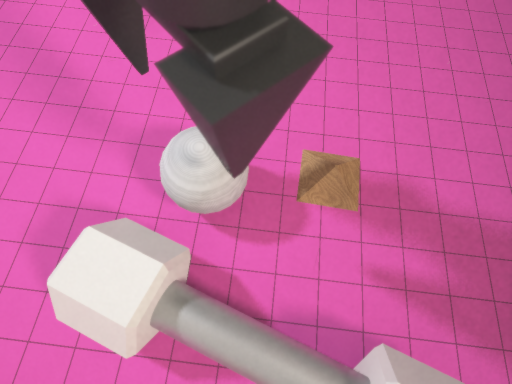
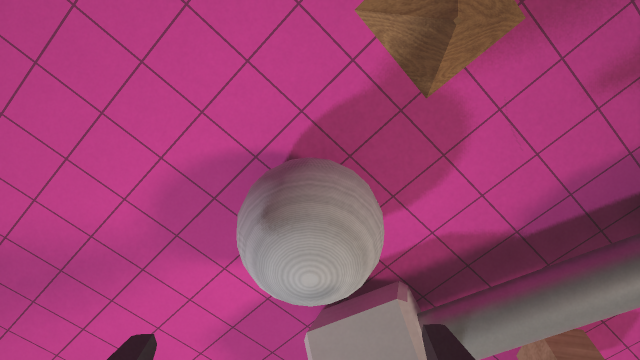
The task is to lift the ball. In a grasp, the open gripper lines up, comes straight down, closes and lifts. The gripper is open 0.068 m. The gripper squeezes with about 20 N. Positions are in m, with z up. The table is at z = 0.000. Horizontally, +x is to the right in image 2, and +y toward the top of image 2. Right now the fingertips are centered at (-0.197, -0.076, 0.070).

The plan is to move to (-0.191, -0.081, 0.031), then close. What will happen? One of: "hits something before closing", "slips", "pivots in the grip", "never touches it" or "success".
success

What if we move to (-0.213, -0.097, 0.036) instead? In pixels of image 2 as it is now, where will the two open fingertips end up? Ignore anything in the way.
(153, 305) and (346, 298)
